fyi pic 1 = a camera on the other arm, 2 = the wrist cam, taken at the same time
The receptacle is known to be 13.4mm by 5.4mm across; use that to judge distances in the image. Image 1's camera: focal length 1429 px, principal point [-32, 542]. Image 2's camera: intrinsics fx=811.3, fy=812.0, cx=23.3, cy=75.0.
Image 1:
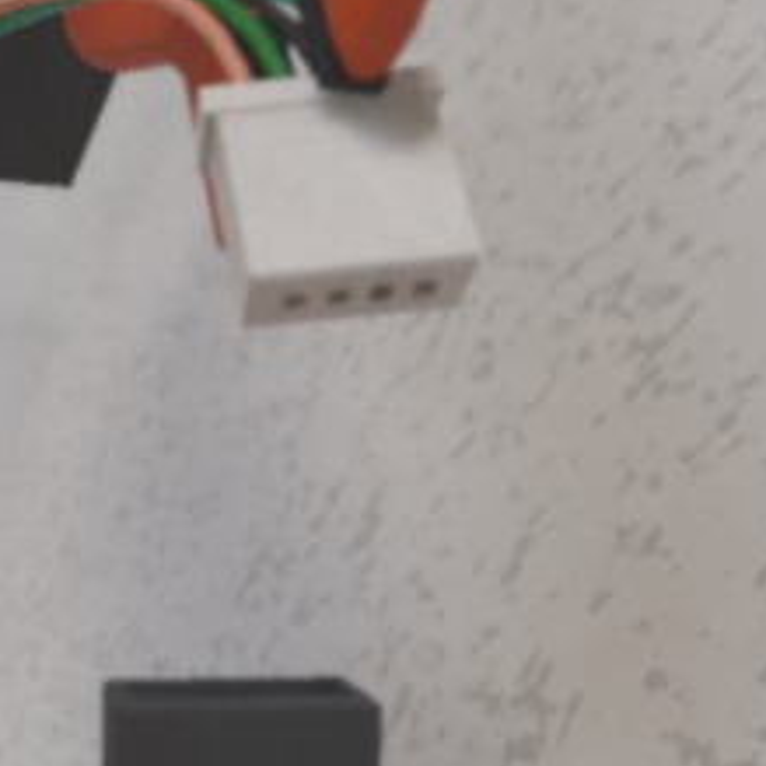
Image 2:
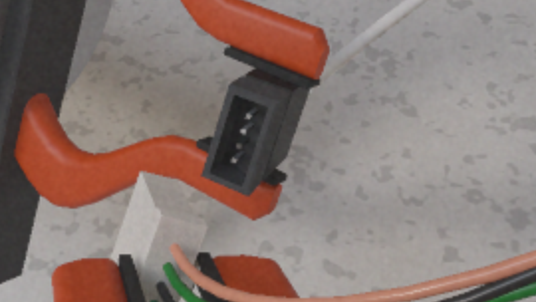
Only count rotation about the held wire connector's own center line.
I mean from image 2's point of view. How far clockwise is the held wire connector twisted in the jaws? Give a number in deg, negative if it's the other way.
16
